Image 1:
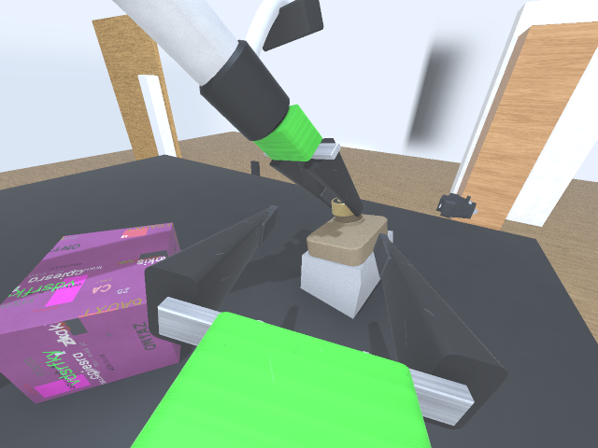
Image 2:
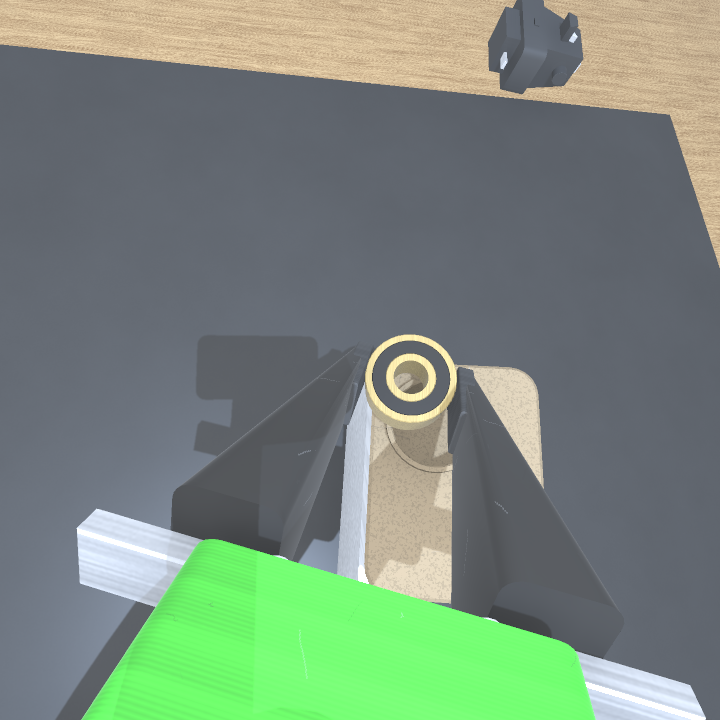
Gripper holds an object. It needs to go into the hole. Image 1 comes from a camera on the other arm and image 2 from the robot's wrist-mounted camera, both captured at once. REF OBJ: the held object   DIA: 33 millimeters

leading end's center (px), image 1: [345, 211]
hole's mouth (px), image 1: [348, 217]
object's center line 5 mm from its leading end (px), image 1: [344, 207]
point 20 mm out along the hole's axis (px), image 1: [347, 201]
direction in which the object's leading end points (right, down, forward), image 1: [0.14, 0.91, 0.38]
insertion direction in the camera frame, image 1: [0.15, 0.92, 0.37]
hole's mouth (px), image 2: [435, 422]
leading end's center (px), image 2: [407, 388]
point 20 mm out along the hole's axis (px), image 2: [442, 411]
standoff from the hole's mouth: 2.0 mm
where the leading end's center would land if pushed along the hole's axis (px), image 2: [406, 389]
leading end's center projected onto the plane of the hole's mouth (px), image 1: [345, 213]
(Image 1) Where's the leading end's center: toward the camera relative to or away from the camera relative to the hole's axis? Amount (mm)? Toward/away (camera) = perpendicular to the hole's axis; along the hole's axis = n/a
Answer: 16.3 mm away
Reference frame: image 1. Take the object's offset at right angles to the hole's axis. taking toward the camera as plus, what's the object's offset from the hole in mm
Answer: -16.3 mm
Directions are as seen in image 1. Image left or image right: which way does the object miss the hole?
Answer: Image left
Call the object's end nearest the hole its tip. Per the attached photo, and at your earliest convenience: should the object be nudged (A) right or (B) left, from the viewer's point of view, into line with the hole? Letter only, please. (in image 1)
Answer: A
